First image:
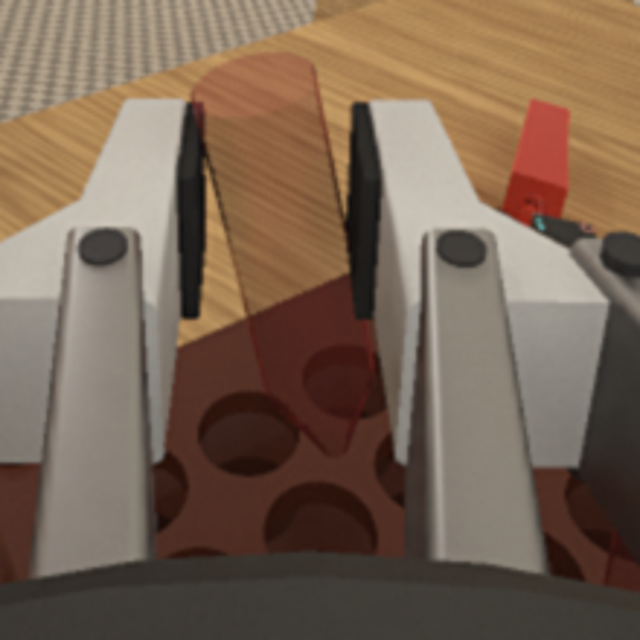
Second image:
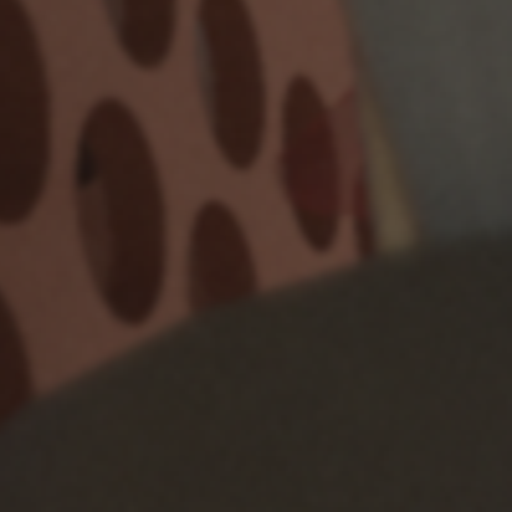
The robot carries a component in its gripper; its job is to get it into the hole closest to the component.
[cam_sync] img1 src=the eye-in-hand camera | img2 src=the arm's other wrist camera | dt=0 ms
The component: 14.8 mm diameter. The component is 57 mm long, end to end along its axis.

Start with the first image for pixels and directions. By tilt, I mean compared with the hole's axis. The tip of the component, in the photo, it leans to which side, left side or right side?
right
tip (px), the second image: [288, 180]
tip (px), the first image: [335, 446]
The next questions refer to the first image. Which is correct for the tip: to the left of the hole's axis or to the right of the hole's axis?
right
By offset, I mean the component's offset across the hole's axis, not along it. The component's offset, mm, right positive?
2 mm
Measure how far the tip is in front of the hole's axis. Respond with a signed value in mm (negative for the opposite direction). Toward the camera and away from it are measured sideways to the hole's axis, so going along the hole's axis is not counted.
-5
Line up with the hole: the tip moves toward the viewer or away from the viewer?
toward
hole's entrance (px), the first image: [320, 532]
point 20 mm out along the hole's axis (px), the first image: [324, 420]
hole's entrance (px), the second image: [123, 211]
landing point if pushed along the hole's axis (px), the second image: [148, 195]
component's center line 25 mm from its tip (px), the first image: [302, 302]
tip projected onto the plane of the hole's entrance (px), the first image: [333, 501]
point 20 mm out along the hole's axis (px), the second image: [403, 181]
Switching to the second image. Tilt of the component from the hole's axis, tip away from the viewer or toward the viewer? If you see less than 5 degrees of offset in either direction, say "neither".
away
